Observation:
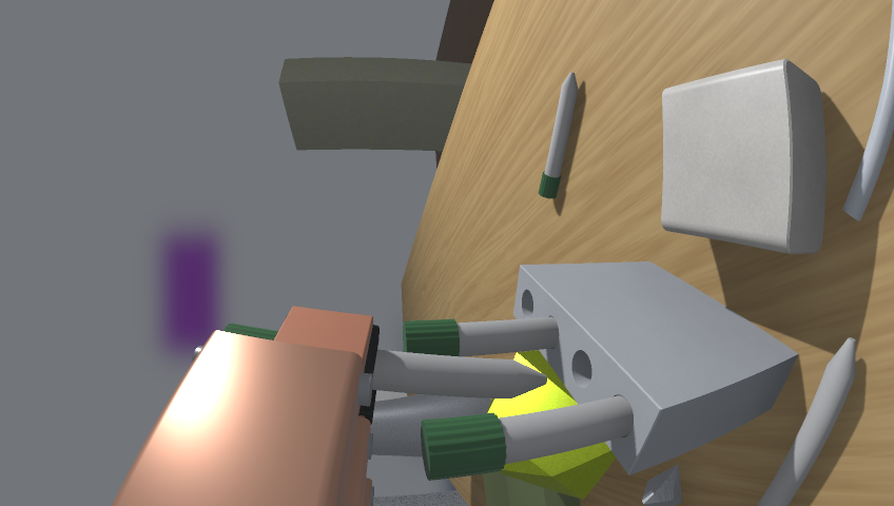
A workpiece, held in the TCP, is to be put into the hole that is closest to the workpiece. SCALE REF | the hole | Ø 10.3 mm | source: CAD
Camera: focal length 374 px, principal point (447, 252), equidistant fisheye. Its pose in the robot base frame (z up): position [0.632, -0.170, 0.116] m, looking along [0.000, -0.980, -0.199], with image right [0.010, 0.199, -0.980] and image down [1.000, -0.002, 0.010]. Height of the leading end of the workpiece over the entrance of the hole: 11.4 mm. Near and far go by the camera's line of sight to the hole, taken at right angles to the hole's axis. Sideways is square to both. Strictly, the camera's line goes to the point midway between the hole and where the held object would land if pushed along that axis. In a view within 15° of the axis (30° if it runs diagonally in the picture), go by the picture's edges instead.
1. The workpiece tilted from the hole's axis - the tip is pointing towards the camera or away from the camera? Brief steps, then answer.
Tip at (545, 379)
30 mm back along its center line: (424, 374)
If it were straight, that would be at (425, 392)
The difference has a component of 1.0 px away from the camera
At about 0.55 px/mm, that's 1.0 / 0.55 = 1.8 mm
Its tail end leans asin(1.8 / 30) = 3° that way, so its tip points towards the camera
Answer: Towards
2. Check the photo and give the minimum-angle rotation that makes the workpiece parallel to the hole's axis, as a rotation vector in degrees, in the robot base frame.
[-6, 7, 0]
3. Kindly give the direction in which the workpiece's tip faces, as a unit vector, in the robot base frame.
[0.11, 0.11, -0.99]
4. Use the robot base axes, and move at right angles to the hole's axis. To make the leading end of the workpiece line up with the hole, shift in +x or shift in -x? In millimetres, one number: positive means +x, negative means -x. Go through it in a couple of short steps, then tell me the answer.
Move down in the image ≈ -1.4 mm, along [0.93, 0.36, 0.00]
Move away from the camera ≈ 0.9 mm, along [0.36, -0.93, 0.00]
x: -1.4 × 0.93 + 0.9 × 0.36 = -1.0 mm
Answer: -1.0
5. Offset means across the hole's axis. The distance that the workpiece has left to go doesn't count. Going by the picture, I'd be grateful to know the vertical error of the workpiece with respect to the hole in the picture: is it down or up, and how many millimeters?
Down, 1.4 mm
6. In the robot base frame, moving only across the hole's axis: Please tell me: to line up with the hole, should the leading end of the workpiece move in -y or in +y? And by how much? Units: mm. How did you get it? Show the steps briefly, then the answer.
Move down in the image ≈ -1.4 mm, along [0.93, 0.36, 0.00]
Move away from the camera ≈ 0.9 mm, along [0.36, -0.93, 0.00]
y: -1.4 × 0.36 + 0.9 × -0.93 = -1.3 mm
Answer: -y, 1.3 mm
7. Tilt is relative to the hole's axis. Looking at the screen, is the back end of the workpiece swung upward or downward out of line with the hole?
upward
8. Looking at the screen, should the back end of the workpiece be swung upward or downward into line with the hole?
downward
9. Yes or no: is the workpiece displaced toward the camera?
Yes
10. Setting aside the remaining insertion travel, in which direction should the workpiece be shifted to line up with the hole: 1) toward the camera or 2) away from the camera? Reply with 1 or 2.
2
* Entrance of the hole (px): (581, 369)
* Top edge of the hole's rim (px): (578, 350)
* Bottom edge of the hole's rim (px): (583, 387)
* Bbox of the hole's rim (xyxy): [571, 350, 591, 387]
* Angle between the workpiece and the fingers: 90°
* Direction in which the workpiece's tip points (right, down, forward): [0.99, 0.10, 0.09]
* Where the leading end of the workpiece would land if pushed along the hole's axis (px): (583, 373)
